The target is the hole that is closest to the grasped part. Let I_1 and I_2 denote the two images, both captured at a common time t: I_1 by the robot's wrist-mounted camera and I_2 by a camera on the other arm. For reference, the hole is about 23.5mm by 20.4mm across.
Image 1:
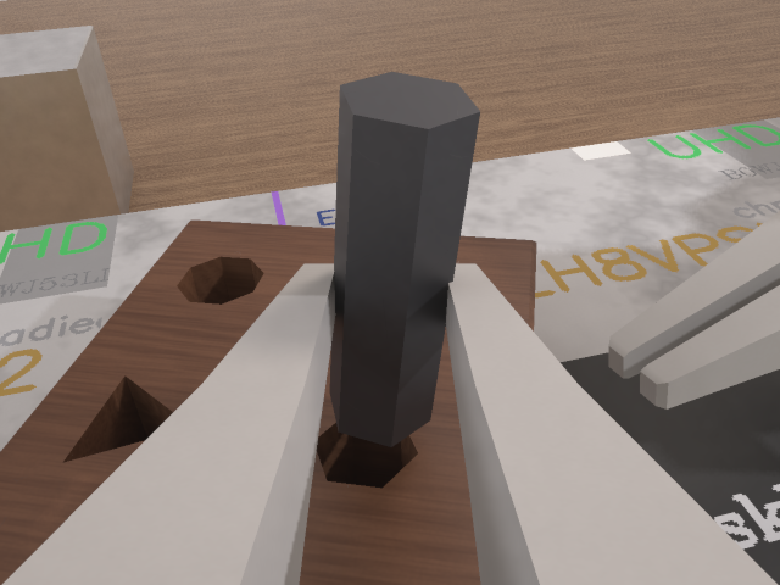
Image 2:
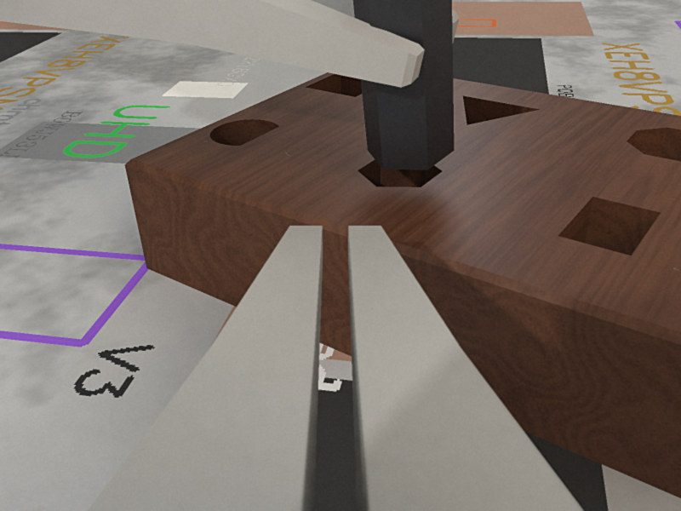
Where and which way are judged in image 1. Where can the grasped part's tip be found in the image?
(379, 406)
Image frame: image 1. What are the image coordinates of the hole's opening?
(365, 447)
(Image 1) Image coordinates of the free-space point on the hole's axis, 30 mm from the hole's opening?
(355, 341)
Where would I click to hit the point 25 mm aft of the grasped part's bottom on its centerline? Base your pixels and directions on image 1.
(387, 317)
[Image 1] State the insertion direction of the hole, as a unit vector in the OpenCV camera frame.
[0.04, 0.81, 0.58]
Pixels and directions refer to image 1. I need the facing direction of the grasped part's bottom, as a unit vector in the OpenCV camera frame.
[-0.08, 0.79, 0.60]
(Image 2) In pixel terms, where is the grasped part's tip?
(410, 150)
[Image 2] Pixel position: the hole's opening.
(399, 170)
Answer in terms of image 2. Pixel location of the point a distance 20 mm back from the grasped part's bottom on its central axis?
(406, 78)
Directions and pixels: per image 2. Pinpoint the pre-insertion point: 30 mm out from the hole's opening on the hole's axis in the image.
(400, 62)
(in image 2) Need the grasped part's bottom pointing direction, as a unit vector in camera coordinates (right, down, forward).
[0.11, 0.80, 0.59]
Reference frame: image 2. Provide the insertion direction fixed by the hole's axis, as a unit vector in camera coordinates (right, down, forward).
[0.04, 0.85, 0.52]
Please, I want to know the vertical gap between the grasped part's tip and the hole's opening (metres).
0.0081
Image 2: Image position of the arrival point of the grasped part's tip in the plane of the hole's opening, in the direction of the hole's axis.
(409, 178)
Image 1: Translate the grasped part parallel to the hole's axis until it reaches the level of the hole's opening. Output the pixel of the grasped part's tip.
(381, 432)
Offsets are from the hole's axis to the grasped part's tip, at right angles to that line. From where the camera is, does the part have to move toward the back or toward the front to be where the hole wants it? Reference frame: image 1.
front
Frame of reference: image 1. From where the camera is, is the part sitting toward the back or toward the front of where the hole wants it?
back
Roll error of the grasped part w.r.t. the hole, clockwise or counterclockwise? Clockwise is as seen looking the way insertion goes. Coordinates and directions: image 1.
clockwise
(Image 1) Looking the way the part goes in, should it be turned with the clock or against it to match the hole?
Against it
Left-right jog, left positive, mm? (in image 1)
3.8 mm
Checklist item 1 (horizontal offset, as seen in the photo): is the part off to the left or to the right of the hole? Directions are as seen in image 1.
Right
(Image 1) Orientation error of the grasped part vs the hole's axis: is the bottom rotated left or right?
left
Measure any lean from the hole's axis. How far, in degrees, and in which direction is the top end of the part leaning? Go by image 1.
7° to the right
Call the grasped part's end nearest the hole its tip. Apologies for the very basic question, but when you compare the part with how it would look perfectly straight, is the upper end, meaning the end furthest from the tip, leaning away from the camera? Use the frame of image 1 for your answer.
No
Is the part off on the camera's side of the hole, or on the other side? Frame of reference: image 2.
the camera's side
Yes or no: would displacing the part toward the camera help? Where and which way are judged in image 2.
No
